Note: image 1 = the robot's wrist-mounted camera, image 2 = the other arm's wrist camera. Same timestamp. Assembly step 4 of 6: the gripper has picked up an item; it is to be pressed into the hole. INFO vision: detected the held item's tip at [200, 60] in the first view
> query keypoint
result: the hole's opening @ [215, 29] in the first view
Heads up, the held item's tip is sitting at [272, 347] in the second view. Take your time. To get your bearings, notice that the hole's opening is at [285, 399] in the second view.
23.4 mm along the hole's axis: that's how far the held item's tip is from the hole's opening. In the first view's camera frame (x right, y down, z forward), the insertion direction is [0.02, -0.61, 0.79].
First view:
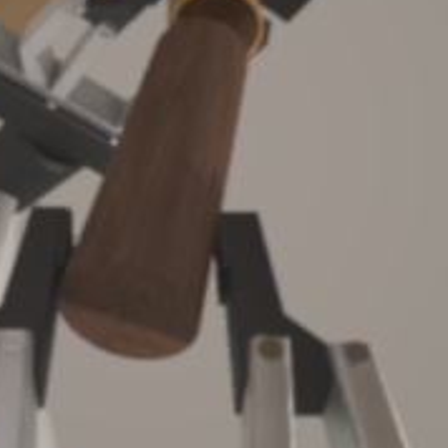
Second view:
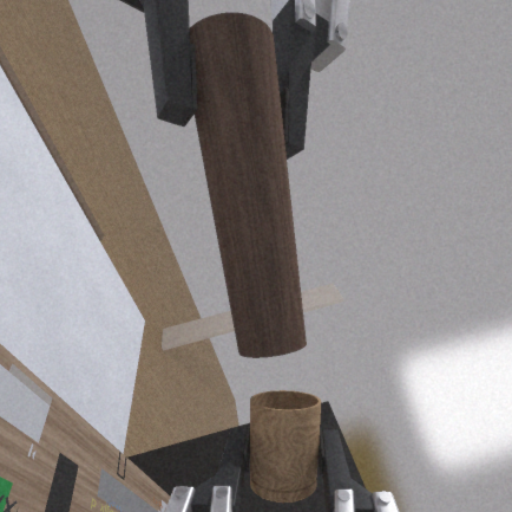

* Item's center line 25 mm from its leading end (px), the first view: [187, 105]
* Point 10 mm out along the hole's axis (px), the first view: [217, 44]
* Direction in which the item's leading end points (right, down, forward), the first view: [0.21, -0.60, 0.77]
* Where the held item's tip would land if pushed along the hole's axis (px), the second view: [271, 400]
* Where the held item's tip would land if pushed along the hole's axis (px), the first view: [197, 24]
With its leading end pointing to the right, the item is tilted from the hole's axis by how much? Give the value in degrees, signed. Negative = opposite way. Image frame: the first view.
11
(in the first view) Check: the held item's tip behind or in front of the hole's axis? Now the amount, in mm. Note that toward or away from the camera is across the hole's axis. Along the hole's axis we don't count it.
In front, 2.9 mm
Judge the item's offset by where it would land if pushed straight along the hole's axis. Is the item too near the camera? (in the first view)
Yes
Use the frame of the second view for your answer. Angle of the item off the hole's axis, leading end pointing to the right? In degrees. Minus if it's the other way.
9
